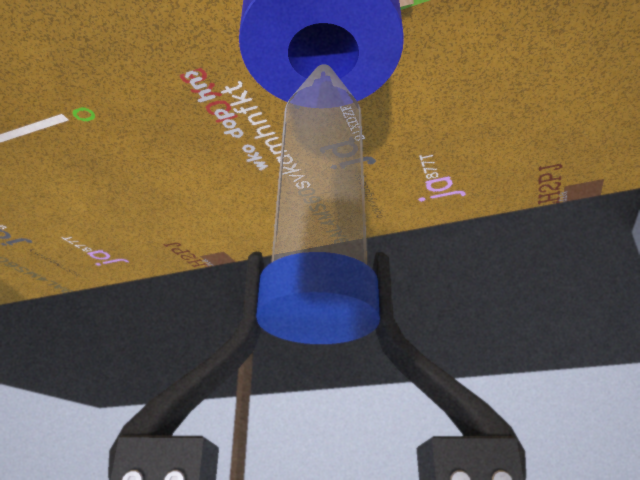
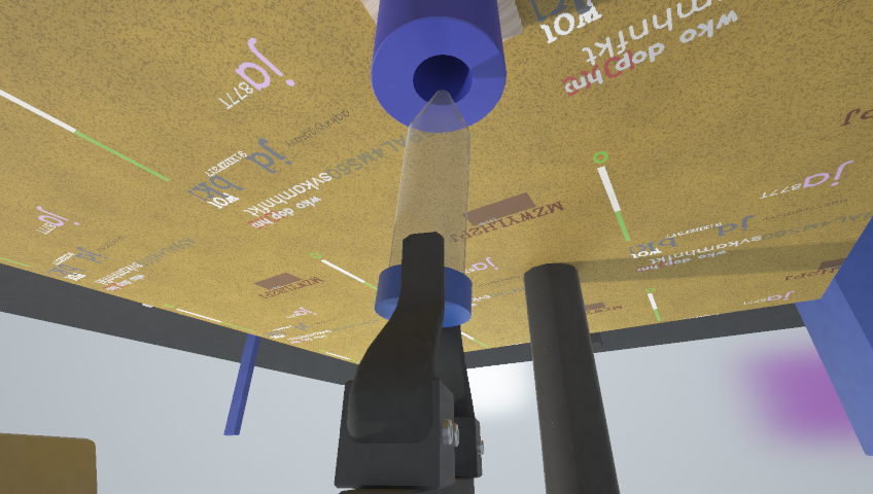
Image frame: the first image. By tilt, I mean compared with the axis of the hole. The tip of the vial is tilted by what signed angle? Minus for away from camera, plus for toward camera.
-4.4°
